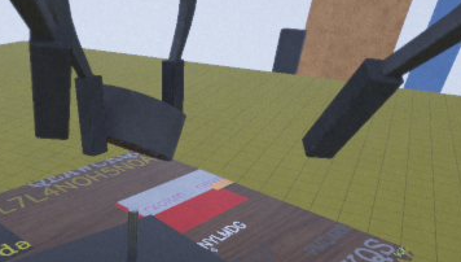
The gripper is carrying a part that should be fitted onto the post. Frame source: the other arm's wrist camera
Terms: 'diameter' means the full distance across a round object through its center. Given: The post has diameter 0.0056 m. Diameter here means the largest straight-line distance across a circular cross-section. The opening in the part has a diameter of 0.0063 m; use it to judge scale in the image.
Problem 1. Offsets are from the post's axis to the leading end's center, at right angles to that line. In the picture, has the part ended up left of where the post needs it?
Yes
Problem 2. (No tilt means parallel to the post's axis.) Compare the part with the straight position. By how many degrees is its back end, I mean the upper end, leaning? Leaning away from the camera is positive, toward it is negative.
+23°
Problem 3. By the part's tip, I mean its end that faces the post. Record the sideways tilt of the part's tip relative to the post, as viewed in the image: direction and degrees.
Left, 16°
